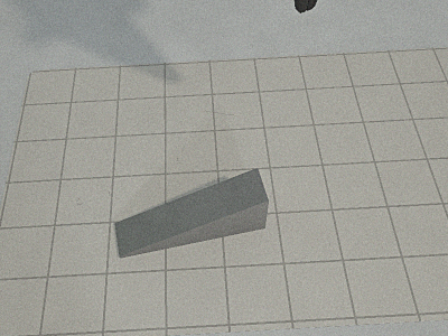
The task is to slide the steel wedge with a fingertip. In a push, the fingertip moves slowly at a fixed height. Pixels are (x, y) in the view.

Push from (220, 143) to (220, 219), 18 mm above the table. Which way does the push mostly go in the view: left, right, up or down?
down

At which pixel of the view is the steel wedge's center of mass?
(209, 213)

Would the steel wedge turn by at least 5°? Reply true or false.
true
